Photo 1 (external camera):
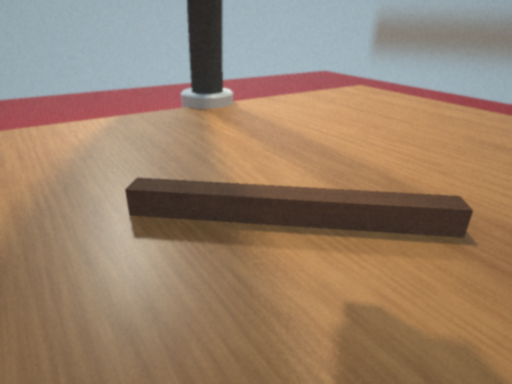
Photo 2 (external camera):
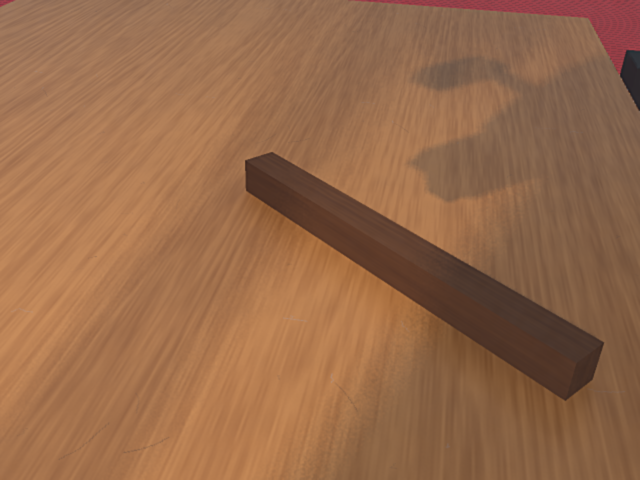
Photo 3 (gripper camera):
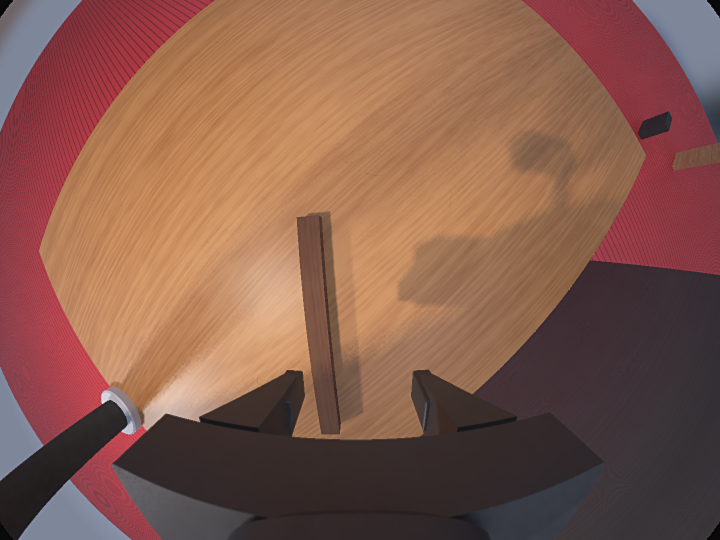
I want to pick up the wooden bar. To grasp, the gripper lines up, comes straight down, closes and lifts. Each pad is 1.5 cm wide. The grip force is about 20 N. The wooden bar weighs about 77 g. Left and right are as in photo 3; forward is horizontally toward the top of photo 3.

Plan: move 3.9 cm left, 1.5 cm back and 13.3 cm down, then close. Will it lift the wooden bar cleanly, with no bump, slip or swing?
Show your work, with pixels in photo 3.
Open fingertips: (291, 333) and (347, 334)
Their height above the table: 2.6 cm
Way in: clear.
Between the pads: nothing. They close 0.3 cm short of it.
Answer: No.

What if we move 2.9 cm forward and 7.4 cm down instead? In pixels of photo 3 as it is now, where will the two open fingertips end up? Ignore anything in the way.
(320, 304) and (395, 304)

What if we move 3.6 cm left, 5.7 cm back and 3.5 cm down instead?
(271, 423) and (348, 427)

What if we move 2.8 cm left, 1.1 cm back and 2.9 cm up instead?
(239, 425) and (359, 435)

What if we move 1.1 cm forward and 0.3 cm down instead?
(304, 364) and (412, 363)

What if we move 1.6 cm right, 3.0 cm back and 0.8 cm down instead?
(337, 420) and (431, 416)

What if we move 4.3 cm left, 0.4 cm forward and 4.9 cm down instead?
(259, 342) and (337, 345)

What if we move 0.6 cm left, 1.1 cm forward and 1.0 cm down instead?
(296, 358) and (399, 359)
